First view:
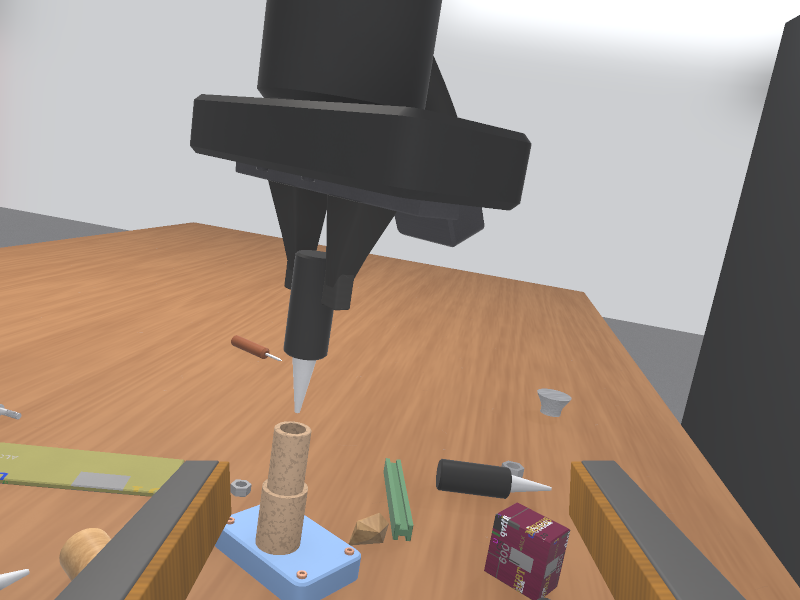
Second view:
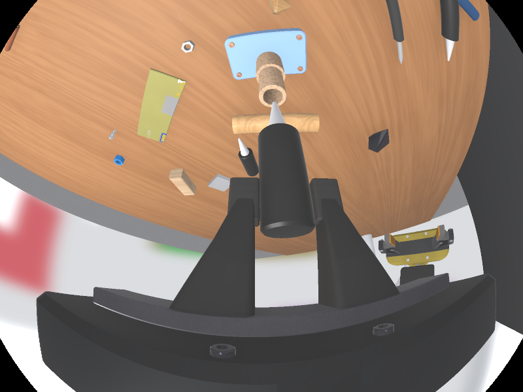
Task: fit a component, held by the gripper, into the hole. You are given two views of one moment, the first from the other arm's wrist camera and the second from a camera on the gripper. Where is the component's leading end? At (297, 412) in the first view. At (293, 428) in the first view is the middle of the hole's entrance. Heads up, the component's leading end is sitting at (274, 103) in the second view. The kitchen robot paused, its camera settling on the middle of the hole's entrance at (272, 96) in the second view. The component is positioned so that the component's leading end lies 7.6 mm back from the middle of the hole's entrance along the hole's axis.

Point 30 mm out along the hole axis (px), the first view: (301, 363)
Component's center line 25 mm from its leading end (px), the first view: (304, 357)
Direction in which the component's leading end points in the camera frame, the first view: [-0.16, 0.96, 0.22]
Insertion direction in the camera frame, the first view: [-0.16, 0.97, 0.20]
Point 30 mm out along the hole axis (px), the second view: (276, 131)
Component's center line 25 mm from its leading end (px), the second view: (278, 134)
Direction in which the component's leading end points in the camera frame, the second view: [-0.03, -0.90, 0.44]
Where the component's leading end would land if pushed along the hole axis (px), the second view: (273, 95)
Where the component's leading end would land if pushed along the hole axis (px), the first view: (295, 428)

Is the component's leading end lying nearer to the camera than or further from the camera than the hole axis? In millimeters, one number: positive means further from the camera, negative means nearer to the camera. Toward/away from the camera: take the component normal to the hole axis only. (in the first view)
0.1

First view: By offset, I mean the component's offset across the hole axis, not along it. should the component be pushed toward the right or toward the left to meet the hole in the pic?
toward the left

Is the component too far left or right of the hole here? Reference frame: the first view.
right
